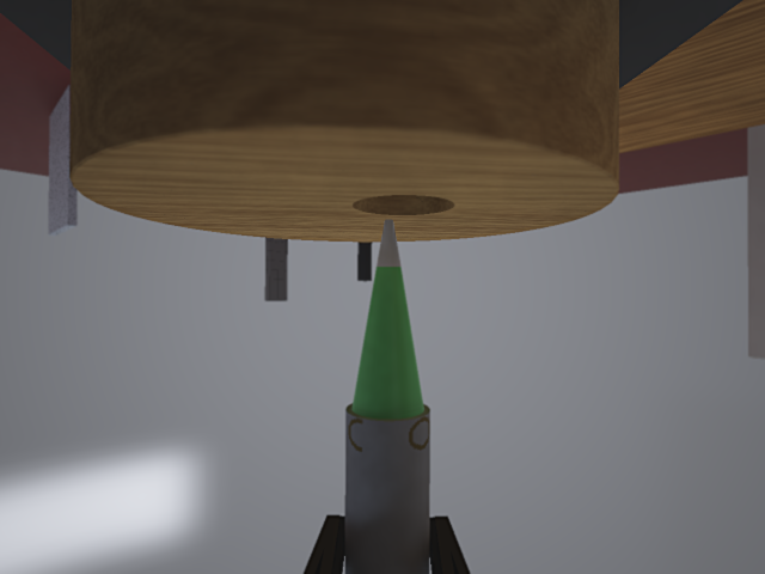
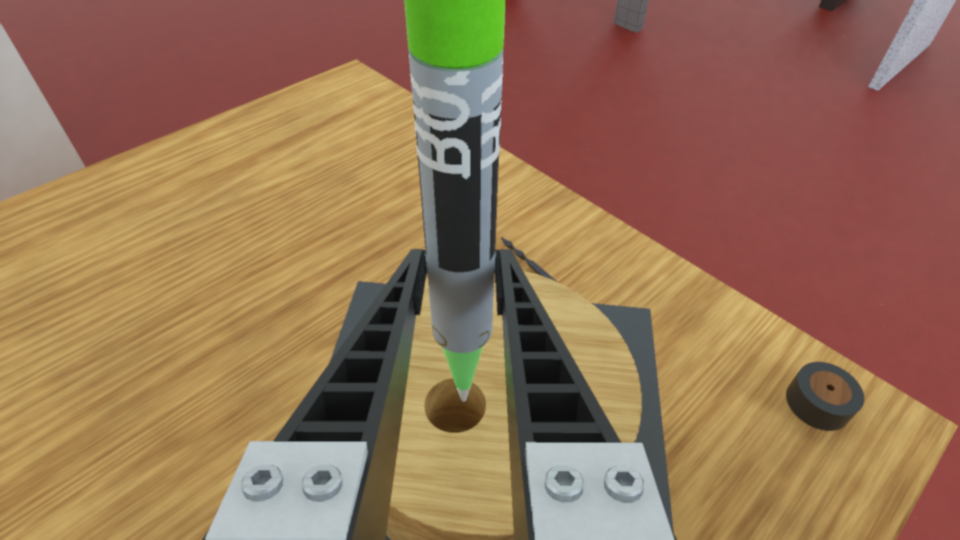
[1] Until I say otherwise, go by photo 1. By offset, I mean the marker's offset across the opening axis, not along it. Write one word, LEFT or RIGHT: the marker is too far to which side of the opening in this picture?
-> LEFT
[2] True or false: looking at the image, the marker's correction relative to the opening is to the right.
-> True
